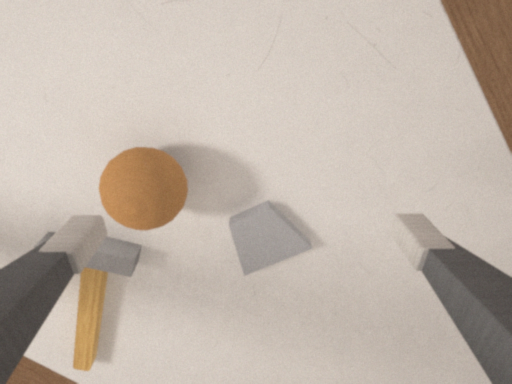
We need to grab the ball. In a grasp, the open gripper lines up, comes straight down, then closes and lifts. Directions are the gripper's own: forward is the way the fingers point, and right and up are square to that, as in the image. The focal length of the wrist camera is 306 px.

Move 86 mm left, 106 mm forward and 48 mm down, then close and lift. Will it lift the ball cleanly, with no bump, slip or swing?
No
